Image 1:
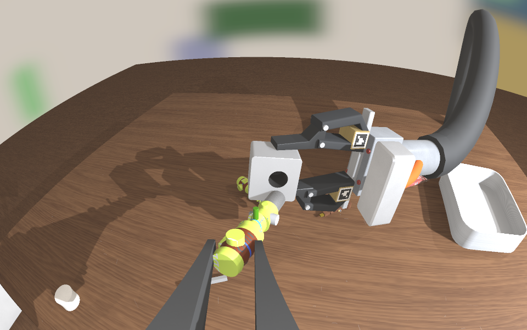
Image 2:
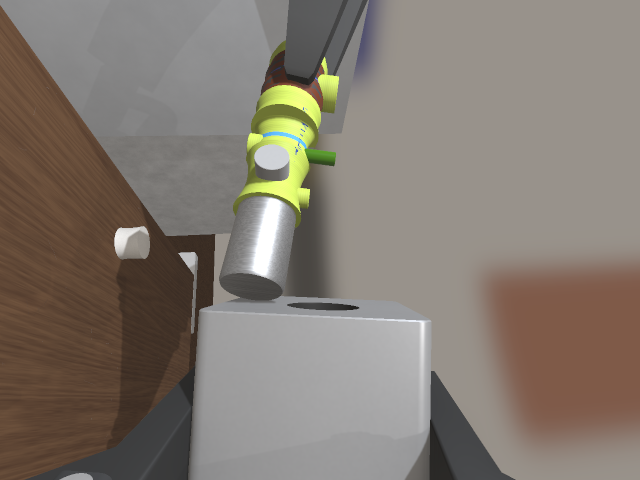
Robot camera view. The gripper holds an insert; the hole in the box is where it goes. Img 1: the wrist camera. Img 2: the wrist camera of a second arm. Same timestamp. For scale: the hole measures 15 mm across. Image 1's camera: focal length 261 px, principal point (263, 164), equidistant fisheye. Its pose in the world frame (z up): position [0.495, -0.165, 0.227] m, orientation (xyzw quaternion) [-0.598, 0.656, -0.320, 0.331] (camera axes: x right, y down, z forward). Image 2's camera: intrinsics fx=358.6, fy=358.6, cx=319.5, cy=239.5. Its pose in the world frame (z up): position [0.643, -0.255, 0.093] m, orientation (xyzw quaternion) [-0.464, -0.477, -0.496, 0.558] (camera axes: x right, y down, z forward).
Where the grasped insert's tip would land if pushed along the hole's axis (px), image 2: (250, 303)
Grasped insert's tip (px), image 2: (251, 287)
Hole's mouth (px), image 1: (278, 179)
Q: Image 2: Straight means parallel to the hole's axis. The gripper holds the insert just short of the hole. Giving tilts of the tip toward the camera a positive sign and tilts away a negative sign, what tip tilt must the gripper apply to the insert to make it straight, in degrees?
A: -27°
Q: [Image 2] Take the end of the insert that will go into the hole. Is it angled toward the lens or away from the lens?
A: Toward the lens
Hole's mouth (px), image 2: (323, 306)
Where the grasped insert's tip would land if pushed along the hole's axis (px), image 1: (277, 195)
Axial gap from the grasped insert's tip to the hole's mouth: 3 mm
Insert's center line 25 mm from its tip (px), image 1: (264, 214)
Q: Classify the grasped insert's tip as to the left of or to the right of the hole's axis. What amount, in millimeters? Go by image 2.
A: 15 mm left
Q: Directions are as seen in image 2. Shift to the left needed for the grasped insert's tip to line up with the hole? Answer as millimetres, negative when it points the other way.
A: -15
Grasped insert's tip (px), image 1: (277, 197)
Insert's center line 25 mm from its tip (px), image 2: (271, 194)
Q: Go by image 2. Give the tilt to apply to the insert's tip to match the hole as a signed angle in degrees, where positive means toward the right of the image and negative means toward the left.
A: +6°
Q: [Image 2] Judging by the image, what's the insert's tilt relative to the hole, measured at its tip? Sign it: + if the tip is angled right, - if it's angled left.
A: -6°
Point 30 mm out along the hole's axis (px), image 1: (283, 203)
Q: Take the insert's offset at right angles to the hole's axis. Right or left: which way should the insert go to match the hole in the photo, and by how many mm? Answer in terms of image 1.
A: Right, 3 mm
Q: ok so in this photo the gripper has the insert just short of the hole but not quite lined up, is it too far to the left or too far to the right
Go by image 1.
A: too far to the left
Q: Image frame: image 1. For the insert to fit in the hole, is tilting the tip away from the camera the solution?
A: No
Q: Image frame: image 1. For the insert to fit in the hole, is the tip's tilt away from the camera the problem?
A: Yes
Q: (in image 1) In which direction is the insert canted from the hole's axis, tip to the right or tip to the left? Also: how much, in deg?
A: 26 deg right
